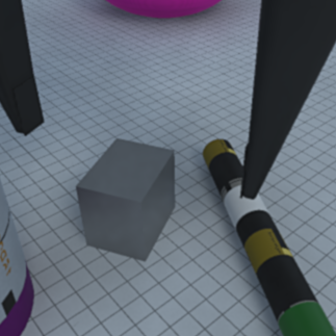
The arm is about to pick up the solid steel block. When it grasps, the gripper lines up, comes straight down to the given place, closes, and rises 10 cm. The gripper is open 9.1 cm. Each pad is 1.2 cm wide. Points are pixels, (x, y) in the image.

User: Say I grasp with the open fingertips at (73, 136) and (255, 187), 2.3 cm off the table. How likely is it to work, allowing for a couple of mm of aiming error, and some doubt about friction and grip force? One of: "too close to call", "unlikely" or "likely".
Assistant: too close to call
